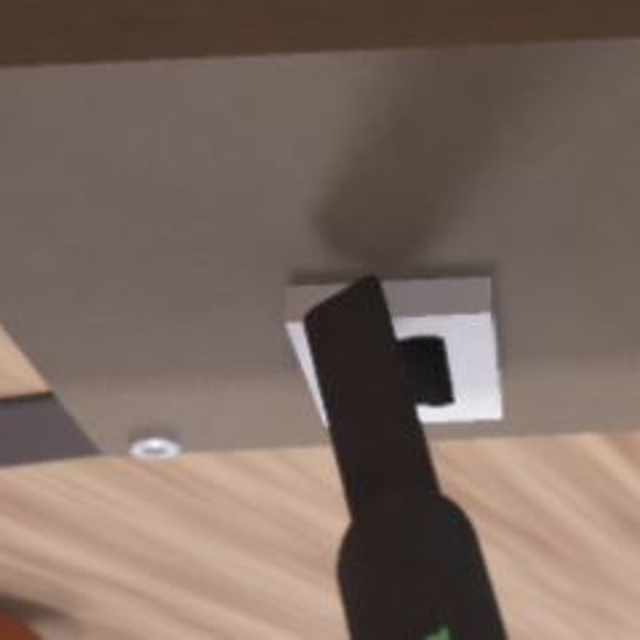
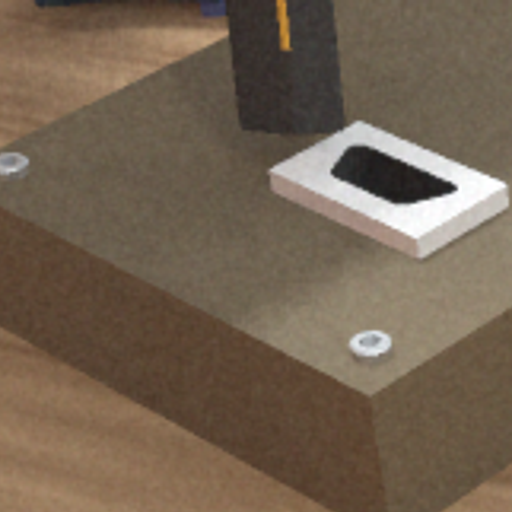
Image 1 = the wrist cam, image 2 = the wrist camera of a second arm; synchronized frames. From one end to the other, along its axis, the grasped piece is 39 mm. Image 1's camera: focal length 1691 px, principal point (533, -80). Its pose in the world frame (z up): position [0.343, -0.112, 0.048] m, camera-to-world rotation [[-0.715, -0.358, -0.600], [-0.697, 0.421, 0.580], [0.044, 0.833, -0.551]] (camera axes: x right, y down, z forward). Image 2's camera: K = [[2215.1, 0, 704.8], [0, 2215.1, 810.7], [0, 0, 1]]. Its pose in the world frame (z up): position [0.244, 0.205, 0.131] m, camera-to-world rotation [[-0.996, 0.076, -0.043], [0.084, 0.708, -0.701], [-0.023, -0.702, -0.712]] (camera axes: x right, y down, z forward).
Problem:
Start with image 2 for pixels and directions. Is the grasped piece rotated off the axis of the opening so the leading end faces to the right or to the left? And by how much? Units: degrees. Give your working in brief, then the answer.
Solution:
Leading end at (286, 129)
10 mm back along its center line: (275, 35)
If it were straight, that would be at (271, 44)
The difference has a component of 4.9 px to the right
At about 9.26 px/mm, that's 4.9 / 9.26 = 0.5 mm
Its back end leans asin(0.5 / 10) = 3° that way, so its leading end points to the left
Final answer: 3° left

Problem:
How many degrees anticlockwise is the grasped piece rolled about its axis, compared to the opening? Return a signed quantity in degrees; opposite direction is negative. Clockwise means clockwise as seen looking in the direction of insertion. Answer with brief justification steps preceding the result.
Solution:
Across its leading end, its midline runs from (268, 133) to (304, 126)
Matched to the opening, that would run from (268, 133) to (304, 126)
So it's rolled about 0°
Final answer: 0

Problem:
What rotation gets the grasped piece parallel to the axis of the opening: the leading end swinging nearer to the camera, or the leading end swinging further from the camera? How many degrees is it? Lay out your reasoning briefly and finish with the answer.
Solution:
If it were straight, the grasped piece would be seen about 62° from end-on
It's seen about 82° from end-on
Its back end leans 82 - 62 = 20° further from the camera, so its leading end points nearer to the camera
Final answer: 20° further

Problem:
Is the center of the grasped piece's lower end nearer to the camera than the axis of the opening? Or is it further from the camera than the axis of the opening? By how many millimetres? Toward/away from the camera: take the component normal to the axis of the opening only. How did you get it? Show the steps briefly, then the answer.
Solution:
Image 2: leading end at (286, 129), opening at (386, 177)
Image 1: leading end at (350, 344), opening at (402, 374)
Let g be the gap along the axis, d the offset away from image 2's camera, and s the offset to the right in image 2
s ≈ -10.2 mm
In image 2 it looks 6.2 mm out along the axis: 0.88 g + 0.48 d + 0.01 s = 6.2
In image 1 it looks -2.0 mm out along the axis: 0.95 g - 0.26 d + 0.18 s = -2.0
Solving: g = 2.3 mm, d = 9.0 mm
Final answer: 9.0 mm further
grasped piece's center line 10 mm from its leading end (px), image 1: (385, 477)
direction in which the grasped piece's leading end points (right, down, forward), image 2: [0.03, 0.90, 0.43]
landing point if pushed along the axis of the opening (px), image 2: (289, 148)
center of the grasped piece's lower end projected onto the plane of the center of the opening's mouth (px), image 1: (351, 311)
